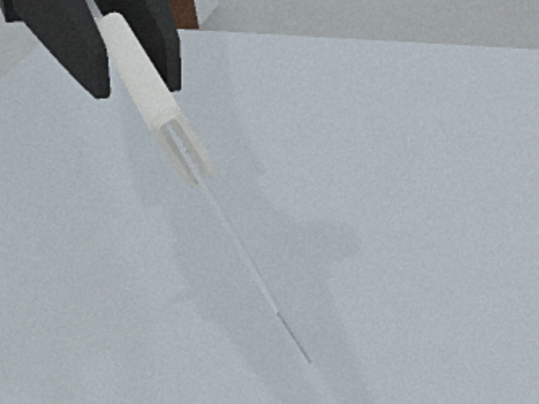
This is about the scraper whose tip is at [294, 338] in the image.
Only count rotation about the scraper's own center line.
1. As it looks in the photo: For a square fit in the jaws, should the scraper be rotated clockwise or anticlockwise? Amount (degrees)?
29 deg clockwise
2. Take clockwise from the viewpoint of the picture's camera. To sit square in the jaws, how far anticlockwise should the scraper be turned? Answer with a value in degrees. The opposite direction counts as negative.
-29
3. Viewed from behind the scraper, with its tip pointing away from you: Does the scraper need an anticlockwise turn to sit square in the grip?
Yes
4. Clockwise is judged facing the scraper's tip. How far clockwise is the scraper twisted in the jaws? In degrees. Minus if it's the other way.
-29
